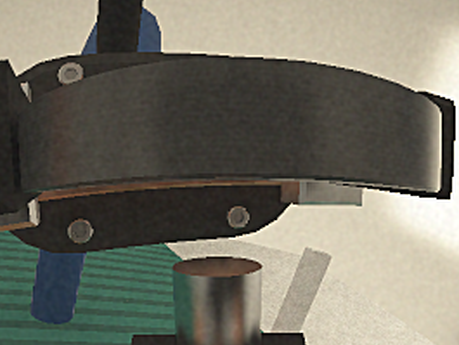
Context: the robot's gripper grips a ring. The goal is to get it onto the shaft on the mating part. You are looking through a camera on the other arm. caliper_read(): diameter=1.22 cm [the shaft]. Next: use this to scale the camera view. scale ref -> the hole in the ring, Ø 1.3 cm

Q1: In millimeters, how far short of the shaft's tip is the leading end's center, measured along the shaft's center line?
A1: 11.7 mm

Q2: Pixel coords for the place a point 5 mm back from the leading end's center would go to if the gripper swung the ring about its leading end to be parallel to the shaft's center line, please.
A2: (230, 138)

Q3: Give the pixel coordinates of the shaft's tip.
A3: (217, 265)

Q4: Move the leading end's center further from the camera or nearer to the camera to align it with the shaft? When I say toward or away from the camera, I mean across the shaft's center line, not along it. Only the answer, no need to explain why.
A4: further

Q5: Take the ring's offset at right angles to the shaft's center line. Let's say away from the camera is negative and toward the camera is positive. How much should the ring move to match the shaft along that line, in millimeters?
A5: -5.2 mm

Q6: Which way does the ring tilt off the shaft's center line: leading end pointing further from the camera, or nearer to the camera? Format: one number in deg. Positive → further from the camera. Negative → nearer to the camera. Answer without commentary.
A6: -1.3

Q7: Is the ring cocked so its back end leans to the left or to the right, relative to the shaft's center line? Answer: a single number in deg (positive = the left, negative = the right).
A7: 0.0

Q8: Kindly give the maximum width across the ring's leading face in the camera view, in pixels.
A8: 415 px

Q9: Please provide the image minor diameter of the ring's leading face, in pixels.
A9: 18 px

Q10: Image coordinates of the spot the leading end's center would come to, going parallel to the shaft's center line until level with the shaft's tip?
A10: (231, 274)

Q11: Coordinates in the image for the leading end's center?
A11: (230, 179)
